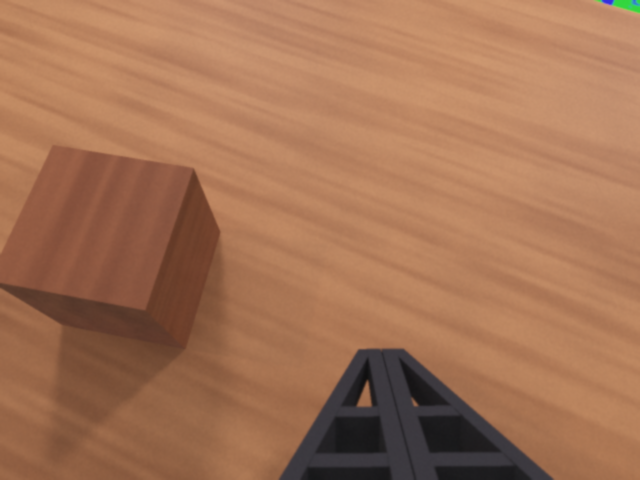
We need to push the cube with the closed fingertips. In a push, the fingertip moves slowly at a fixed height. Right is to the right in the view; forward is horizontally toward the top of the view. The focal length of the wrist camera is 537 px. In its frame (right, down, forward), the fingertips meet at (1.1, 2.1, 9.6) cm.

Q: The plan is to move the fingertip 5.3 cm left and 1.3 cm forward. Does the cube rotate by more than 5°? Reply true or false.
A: true
